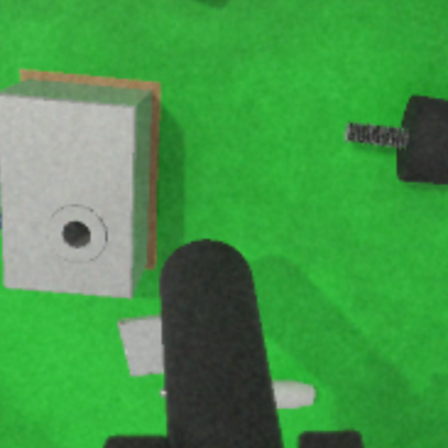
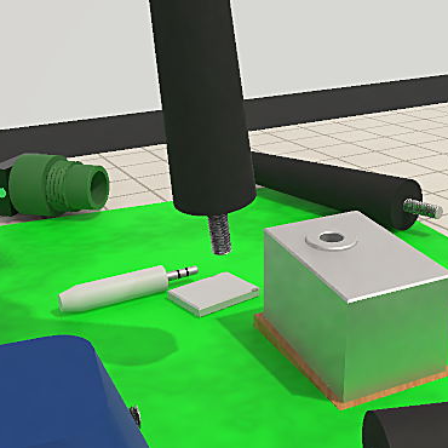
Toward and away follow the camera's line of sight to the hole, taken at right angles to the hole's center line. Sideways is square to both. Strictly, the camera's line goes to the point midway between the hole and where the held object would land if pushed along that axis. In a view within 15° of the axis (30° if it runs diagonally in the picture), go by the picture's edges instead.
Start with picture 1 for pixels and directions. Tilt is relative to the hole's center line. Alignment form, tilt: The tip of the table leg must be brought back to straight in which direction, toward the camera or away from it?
The tip must be brought back 3° toward the camera.

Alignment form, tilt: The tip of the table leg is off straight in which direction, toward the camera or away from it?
The tip is off straight by 3° away from the camera.

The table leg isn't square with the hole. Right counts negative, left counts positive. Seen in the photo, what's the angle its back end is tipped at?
-5°

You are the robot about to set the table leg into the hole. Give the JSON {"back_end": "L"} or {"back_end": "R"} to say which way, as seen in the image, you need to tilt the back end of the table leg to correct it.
{"back_end": "L"}

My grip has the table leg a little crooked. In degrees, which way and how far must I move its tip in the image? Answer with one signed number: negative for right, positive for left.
-5°

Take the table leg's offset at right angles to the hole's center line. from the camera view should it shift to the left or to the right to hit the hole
to the left
